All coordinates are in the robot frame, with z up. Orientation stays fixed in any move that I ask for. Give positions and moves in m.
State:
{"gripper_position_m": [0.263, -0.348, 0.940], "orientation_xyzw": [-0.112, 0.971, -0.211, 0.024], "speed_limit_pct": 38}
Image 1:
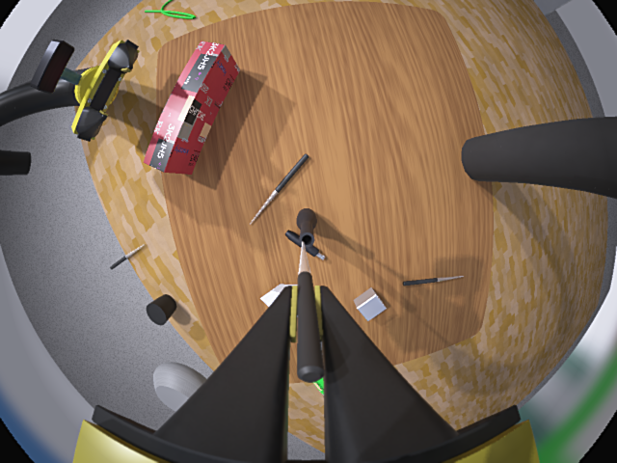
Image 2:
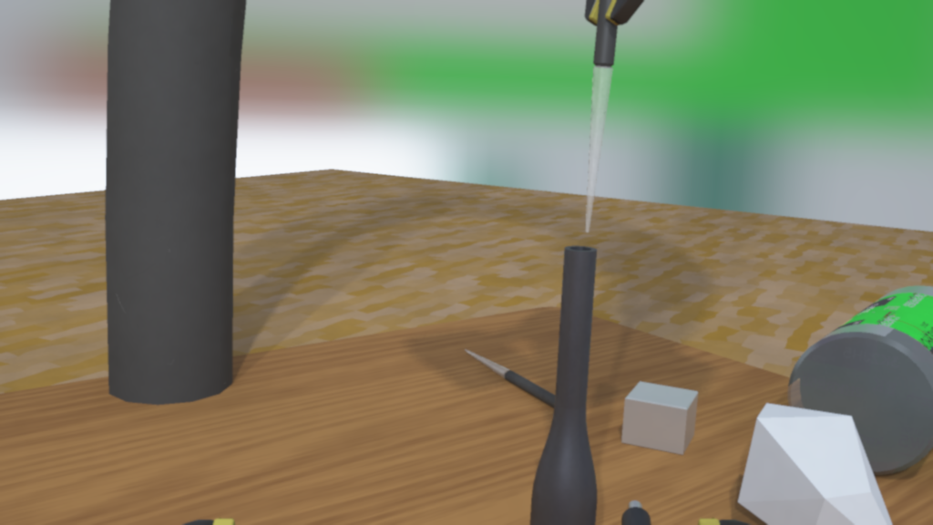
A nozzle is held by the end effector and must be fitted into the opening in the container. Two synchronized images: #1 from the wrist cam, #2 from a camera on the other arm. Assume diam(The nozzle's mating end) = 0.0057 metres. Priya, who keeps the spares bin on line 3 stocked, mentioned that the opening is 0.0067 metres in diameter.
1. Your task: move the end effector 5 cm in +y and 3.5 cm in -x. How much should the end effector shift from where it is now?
[-0.035, 0.050, 0.000]
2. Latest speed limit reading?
38%
